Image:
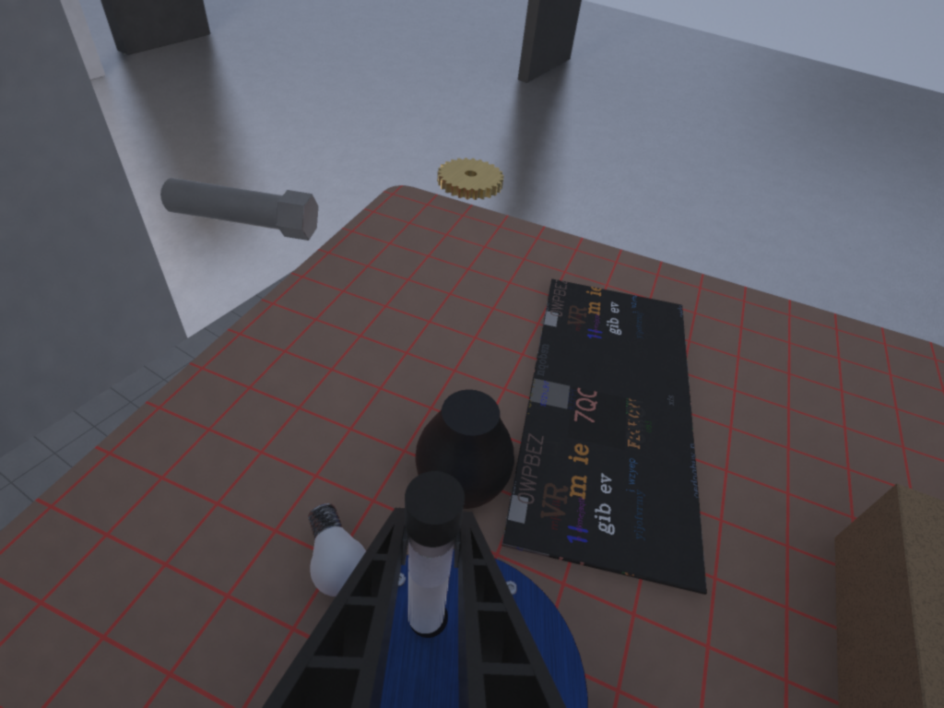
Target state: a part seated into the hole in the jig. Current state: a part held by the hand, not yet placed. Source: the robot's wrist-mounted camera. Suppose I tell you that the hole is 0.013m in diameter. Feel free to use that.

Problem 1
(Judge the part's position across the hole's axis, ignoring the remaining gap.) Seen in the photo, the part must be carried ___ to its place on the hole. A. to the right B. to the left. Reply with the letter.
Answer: A
